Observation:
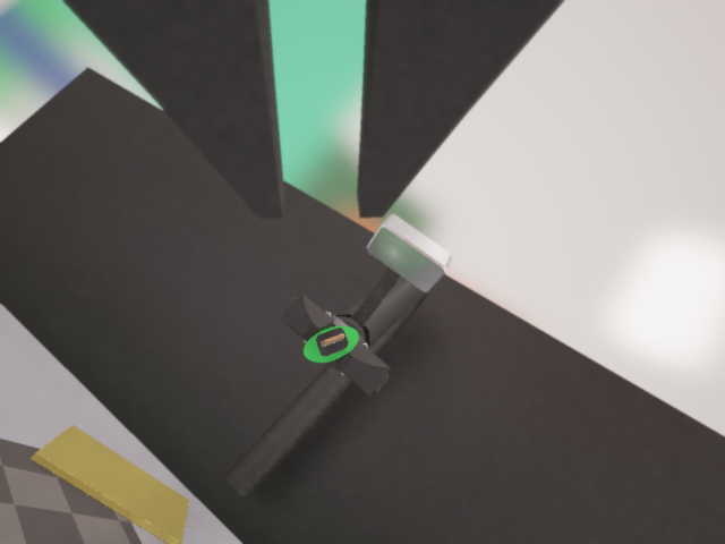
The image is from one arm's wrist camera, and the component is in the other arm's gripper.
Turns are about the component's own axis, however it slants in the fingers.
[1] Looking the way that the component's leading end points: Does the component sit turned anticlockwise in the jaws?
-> yes
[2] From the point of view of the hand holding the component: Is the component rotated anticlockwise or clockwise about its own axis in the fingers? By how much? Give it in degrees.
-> anticlockwise, 29°
